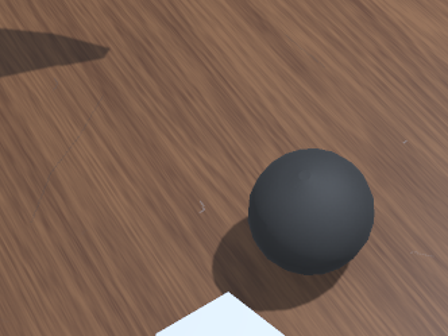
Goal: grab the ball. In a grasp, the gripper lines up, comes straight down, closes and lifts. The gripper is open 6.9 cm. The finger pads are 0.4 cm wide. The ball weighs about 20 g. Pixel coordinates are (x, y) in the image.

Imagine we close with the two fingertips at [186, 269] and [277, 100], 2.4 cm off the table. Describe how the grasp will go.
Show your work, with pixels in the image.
Way in: clear.
Between the pads: nothing. They close 0.5 cm to the side of it.
Answer: The fingers miss it, and close on air.
